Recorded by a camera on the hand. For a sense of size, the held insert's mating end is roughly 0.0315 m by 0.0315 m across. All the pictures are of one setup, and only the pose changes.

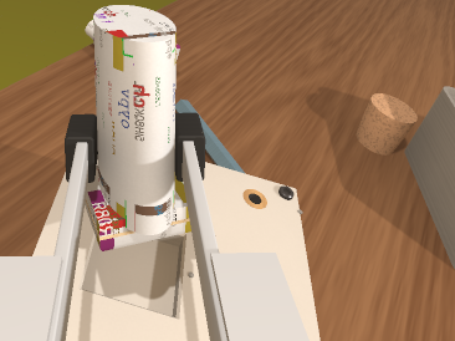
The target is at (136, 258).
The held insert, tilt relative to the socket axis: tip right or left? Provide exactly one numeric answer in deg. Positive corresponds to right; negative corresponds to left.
16

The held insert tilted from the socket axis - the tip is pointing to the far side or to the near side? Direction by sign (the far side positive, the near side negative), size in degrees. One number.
-10

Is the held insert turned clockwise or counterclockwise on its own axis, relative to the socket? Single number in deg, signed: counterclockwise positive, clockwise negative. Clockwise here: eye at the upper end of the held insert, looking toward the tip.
25
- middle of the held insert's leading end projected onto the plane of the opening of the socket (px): (120, 255)
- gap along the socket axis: 22.3 mm

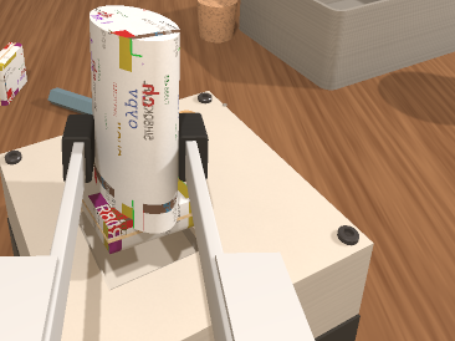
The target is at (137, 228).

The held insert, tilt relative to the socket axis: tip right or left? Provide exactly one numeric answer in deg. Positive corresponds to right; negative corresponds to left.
-2

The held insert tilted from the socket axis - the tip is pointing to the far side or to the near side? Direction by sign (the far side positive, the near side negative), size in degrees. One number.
-10

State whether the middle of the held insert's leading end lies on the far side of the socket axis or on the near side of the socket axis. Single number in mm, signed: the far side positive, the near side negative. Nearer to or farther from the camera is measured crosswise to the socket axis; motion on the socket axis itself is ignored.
2.1

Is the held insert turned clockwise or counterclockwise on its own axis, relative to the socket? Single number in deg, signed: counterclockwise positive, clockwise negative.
1
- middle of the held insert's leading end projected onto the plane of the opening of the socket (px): (134, 223)
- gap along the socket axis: 5.2 mm

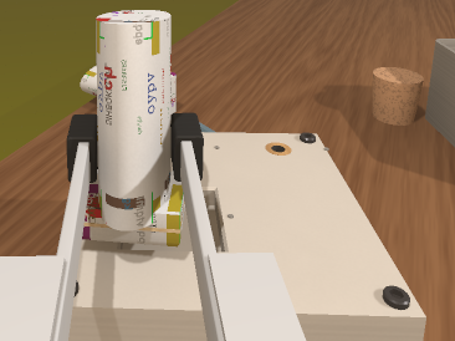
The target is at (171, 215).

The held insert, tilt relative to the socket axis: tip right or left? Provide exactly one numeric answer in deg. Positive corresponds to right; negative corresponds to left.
0

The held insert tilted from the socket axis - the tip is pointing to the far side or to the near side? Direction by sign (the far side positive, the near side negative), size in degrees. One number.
-9

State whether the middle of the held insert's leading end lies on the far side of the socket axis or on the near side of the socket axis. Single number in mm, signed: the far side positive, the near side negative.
-5.8

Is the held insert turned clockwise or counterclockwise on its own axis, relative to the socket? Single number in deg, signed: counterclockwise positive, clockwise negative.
-6
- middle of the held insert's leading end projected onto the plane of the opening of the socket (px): (135, 226)
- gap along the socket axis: 2.8 mm

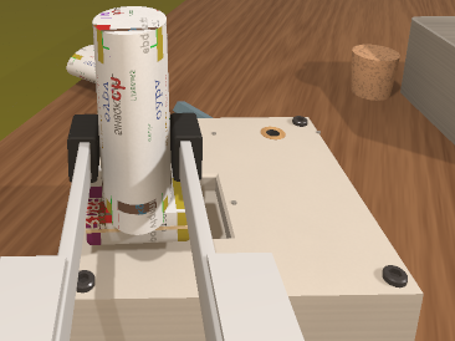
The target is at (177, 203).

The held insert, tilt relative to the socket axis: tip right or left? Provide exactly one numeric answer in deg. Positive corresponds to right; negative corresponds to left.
2

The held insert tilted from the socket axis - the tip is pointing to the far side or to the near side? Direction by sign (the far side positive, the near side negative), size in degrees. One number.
-7

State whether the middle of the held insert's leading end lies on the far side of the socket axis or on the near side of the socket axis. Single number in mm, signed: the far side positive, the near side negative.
-9.2

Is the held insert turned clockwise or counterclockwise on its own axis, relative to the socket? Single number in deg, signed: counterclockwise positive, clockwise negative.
0
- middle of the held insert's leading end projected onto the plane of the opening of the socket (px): (138, 221)
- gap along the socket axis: 2.4 mm

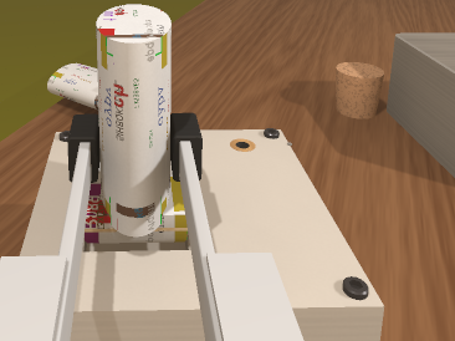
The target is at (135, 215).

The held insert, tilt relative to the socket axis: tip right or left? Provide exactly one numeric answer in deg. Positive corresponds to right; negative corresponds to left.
0

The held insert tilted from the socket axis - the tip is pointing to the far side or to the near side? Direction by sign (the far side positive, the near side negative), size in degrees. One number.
0

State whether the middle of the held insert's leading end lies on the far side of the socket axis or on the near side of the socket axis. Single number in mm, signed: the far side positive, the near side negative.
0.0

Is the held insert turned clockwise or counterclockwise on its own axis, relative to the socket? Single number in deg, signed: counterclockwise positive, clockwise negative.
0
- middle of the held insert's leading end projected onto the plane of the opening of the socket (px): (135, 215)
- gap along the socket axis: 1.1 mm

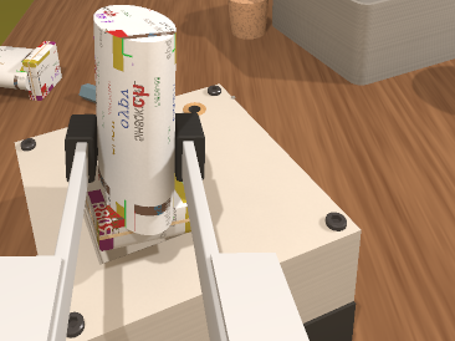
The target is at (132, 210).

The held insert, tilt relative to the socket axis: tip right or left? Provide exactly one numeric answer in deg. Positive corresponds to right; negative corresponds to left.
-6

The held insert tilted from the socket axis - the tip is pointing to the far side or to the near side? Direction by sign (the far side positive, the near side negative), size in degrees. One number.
-9

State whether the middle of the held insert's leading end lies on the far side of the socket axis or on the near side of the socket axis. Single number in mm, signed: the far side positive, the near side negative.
-9.1

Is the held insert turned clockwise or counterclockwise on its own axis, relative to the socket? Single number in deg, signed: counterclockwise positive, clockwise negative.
-2
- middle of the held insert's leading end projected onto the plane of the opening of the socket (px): (137, 230)
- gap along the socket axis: 8.1 mm

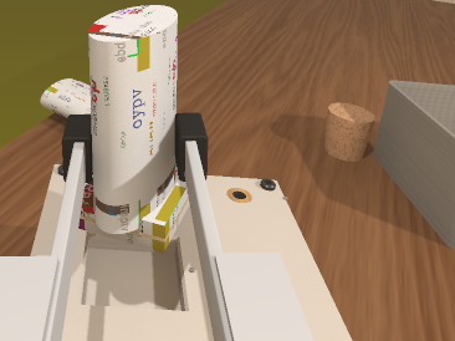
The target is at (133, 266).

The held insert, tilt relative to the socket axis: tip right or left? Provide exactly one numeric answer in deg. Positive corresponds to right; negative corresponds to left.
5

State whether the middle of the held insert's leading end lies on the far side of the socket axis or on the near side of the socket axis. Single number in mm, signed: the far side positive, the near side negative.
3.3

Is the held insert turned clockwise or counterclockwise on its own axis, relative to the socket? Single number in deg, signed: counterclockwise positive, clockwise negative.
-24
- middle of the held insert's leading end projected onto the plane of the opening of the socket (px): (132, 259)
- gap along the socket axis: 18.8 mm

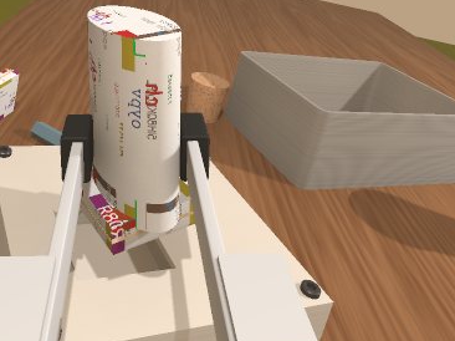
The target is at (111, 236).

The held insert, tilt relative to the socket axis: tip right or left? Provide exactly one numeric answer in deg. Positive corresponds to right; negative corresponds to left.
12

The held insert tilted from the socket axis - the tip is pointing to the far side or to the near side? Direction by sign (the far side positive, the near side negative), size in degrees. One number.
2

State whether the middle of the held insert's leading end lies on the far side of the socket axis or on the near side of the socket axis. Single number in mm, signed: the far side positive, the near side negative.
-1.9

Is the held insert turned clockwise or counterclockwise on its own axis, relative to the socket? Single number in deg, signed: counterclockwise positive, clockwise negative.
7
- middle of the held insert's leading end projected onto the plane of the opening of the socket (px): (126, 244)
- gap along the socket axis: 12.9 mm
